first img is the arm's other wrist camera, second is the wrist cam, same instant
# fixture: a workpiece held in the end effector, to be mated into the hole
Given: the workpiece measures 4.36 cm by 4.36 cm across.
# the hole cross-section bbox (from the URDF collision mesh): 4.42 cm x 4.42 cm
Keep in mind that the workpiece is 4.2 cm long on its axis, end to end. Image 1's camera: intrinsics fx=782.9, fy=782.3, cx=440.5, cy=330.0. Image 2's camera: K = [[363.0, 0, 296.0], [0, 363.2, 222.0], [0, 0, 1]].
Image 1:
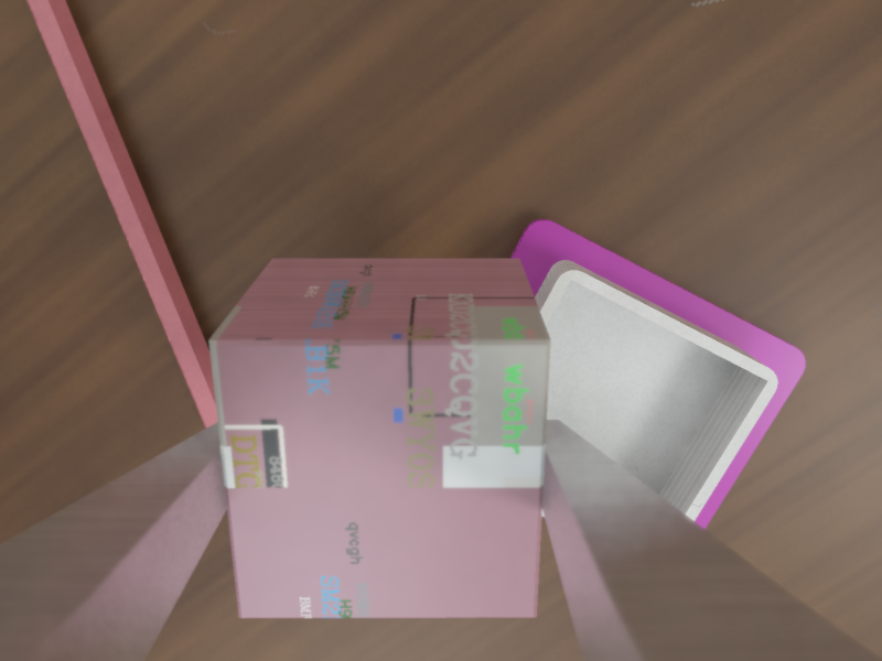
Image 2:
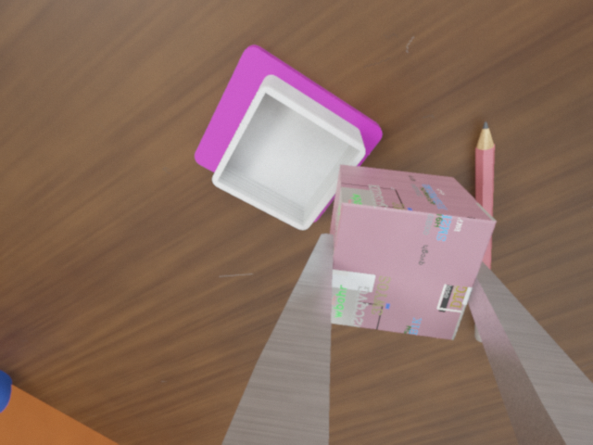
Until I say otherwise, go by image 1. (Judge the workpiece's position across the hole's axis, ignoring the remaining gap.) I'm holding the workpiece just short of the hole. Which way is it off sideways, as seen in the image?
Left.
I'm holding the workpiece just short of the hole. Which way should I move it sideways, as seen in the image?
Right.
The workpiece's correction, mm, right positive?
41.1 mm
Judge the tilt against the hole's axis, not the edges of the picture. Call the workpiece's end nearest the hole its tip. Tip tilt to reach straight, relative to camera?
9° away from the camera.
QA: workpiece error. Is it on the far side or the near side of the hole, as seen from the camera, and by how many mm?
Near side, 17.8 mm
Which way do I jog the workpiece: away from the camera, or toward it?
away
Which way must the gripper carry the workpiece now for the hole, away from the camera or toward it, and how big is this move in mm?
Away from the camera, 17.8 mm.
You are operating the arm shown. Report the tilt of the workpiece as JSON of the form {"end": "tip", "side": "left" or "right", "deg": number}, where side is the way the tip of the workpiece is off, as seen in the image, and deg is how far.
{"end": "tip", "side": "left", "deg": 3}
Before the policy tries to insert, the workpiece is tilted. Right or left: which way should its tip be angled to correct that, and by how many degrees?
Right, 3 degrees
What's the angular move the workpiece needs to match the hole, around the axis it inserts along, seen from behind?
27 degrees clockwise
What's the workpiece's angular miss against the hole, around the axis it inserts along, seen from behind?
27 degrees counterclockwise
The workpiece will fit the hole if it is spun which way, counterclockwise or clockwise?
clockwise
